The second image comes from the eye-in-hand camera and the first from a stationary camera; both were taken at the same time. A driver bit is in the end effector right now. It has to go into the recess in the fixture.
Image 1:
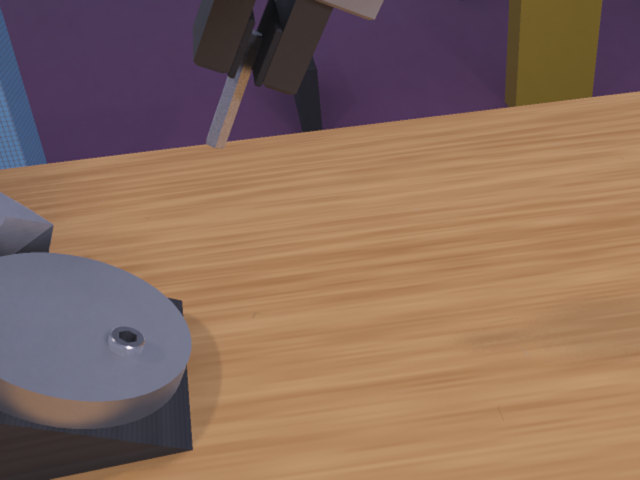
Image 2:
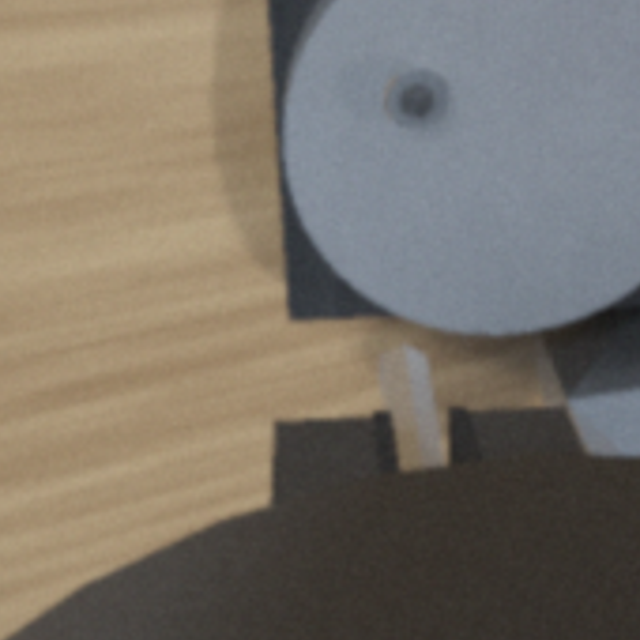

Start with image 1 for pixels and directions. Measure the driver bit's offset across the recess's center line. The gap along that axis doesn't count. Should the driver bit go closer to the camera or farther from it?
Closer
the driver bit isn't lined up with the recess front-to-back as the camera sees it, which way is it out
back, away from the camera
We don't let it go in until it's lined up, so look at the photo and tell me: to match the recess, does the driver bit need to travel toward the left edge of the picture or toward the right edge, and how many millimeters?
Toward the left edge, 6.4 mm
